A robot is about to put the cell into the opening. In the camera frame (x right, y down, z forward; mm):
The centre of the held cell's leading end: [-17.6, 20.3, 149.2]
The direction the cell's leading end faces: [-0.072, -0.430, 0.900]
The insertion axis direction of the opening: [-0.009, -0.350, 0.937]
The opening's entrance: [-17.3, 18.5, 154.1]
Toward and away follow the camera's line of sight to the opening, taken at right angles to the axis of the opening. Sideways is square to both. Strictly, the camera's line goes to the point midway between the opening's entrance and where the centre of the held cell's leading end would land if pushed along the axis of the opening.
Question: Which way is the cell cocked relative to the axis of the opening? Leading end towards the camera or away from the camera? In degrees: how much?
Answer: 4.1° towards
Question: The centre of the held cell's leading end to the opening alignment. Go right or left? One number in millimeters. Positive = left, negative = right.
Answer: -0.4
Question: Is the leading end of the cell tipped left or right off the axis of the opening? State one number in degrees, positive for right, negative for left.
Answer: -4.7
